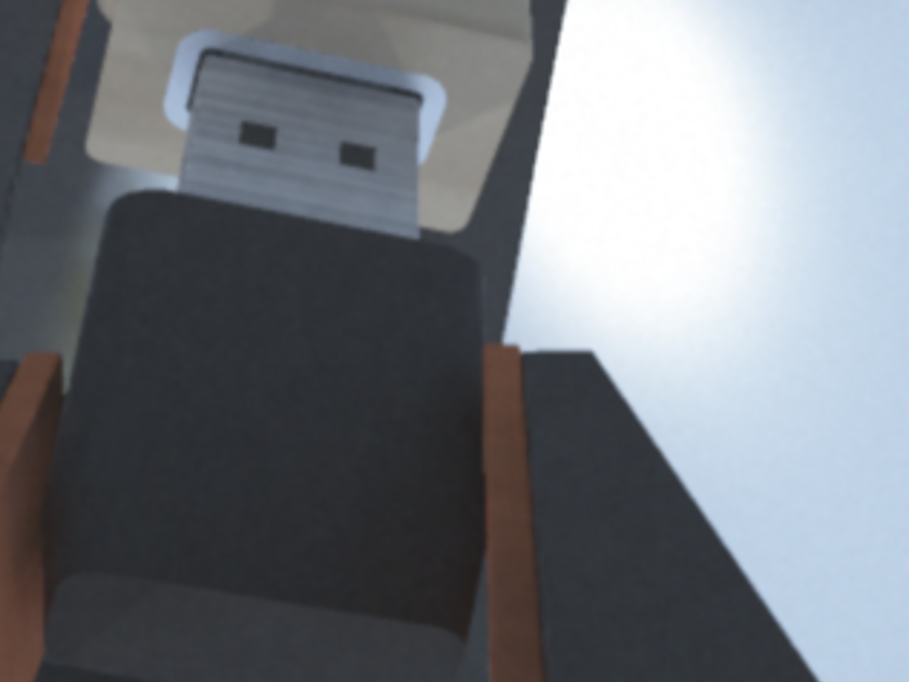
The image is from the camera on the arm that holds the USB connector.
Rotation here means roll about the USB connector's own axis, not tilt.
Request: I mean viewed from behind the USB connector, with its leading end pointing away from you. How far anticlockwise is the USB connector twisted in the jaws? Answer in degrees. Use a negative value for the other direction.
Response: -17
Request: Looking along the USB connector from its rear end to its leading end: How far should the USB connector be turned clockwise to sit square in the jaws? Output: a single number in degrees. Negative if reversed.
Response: -17
